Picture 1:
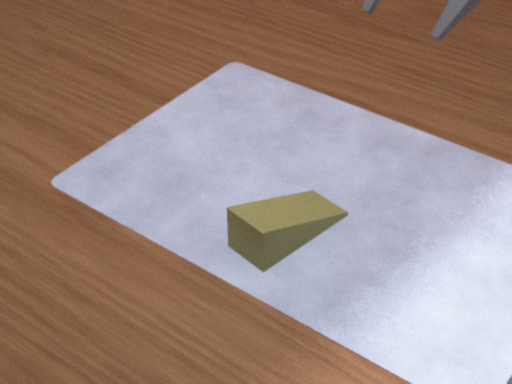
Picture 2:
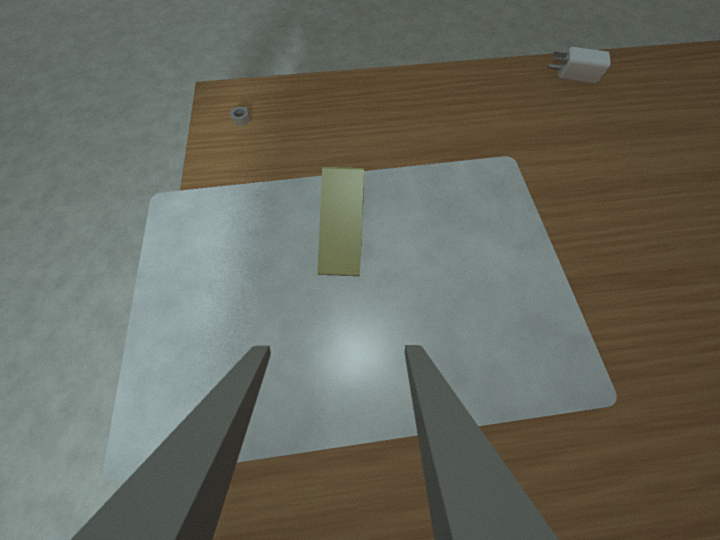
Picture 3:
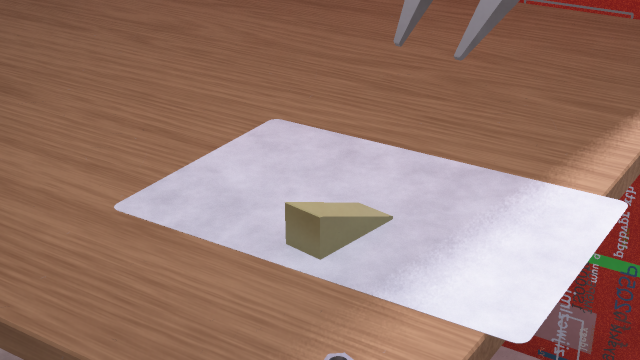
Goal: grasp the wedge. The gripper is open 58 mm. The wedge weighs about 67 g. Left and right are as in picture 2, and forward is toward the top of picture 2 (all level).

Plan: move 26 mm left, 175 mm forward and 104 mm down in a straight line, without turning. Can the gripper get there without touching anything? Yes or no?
No
